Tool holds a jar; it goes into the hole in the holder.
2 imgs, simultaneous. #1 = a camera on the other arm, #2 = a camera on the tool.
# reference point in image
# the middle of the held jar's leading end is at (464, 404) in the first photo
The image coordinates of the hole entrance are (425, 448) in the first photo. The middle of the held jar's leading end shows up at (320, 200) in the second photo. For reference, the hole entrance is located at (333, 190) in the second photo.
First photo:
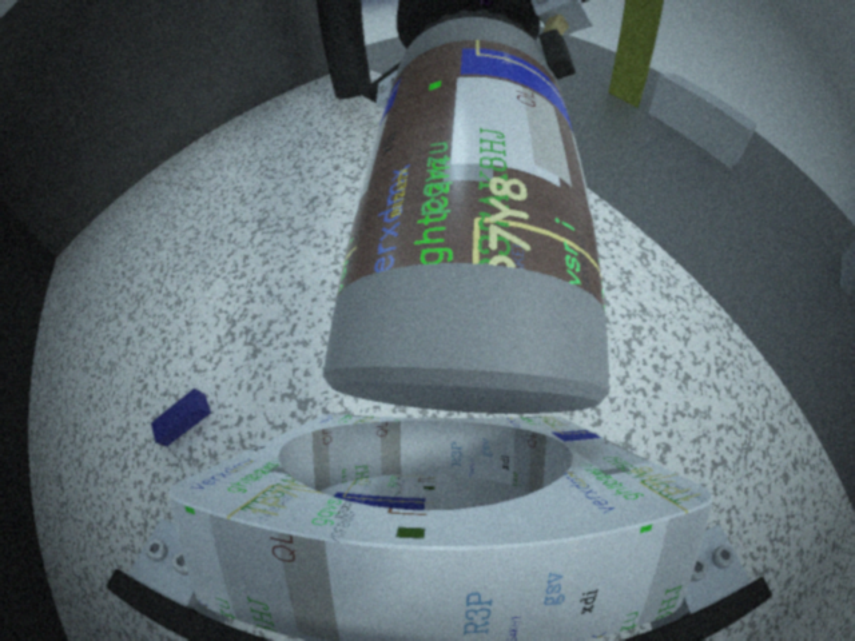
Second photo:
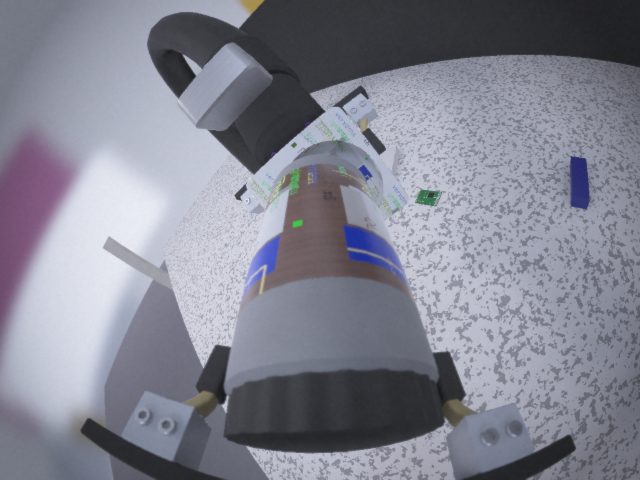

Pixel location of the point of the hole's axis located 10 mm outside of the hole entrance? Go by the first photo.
(426, 406)
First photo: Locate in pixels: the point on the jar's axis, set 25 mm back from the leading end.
(471, 299)
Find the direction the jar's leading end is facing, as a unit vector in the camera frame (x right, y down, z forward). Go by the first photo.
[-0.09, 0.94, -0.33]
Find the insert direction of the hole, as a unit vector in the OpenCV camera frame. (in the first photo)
[-0.01, 0.99, -0.11]
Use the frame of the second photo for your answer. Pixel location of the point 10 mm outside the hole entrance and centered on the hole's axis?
(333, 194)
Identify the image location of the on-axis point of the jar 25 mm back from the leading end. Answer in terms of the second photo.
(321, 222)
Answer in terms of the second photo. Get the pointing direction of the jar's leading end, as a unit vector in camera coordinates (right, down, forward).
[-0.04, -0.60, 0.80]
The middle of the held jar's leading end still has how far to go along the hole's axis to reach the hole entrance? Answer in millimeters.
11 mm
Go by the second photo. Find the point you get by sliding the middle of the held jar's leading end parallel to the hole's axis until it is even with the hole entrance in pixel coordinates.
(321, 196)
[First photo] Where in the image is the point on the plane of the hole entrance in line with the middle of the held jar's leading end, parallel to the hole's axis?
(463, 451)
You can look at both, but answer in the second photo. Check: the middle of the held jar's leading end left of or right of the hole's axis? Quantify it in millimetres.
8 mm left
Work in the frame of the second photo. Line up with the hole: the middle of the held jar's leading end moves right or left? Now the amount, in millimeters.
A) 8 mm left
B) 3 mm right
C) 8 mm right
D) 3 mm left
C
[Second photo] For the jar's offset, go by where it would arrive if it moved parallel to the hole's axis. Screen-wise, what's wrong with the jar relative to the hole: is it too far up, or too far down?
It's too far down on the screen.
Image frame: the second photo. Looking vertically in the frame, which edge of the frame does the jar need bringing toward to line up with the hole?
The top edge
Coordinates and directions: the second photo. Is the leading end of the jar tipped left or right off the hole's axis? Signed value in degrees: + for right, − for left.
-5
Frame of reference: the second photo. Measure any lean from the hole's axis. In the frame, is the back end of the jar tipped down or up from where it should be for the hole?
down
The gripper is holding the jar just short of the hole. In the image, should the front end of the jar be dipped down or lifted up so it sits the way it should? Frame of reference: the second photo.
down
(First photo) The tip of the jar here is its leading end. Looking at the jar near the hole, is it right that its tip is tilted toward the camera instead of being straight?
Yes
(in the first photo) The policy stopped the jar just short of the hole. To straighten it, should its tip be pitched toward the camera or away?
Its tip should be pitched away from the camera.
